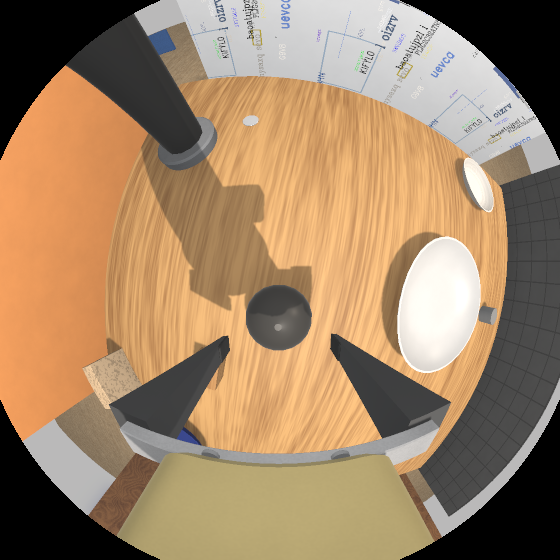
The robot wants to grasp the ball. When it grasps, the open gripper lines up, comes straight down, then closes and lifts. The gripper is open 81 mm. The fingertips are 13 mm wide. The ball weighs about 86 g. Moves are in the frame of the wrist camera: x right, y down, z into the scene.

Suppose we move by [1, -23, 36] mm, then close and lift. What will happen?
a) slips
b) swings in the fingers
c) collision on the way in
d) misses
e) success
e

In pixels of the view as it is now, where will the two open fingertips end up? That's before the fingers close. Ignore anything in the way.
[238, 308] and [322, 306]

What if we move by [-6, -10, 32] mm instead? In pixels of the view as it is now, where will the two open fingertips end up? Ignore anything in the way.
[231, 322] and [316, 320]

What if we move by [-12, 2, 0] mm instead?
[215, 344] and [315, 344]

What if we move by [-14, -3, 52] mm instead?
[229, 323] and [305, 323]

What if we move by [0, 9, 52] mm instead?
[242, 335] and [318, 334]

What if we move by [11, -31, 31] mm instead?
[248, 300] and [334, 298]

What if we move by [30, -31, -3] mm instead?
[265, 306] and [367, 302]

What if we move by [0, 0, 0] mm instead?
[229, 343] and [330, 341]
